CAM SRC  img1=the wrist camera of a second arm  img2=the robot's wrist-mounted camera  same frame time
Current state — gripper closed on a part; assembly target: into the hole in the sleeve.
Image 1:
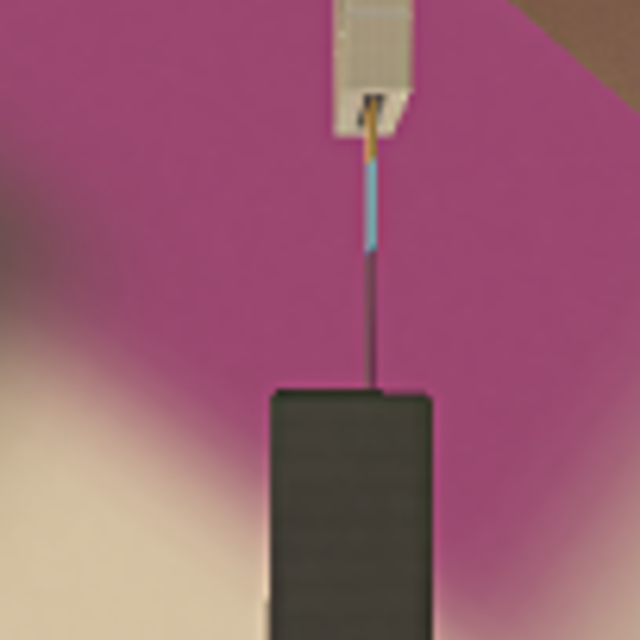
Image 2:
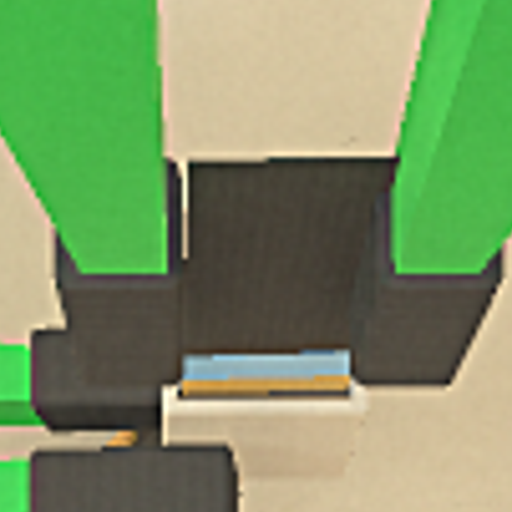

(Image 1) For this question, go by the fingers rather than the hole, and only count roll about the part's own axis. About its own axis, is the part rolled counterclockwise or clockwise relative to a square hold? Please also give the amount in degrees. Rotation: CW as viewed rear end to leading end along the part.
Counterclockwise, 2 degrees

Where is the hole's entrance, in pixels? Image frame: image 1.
x=369, y=113

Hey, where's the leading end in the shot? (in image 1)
x=371, y=117

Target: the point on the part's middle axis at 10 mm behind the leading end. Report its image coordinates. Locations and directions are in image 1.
x=370, y=256

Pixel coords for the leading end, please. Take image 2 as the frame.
x=265, y=389

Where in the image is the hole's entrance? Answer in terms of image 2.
x=264, y=391

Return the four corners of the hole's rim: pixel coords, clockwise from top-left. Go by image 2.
x=178, y=385, x=349, y=386, x=350, y=396, x=178, y=396

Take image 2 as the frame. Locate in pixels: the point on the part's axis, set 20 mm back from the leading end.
x=279, y=310

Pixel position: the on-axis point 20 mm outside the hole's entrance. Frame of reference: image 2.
x=275, y=313

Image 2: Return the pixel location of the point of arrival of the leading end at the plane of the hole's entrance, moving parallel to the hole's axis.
x=264, y=390

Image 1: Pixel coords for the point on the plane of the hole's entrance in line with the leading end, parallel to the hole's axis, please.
x=371, y=114
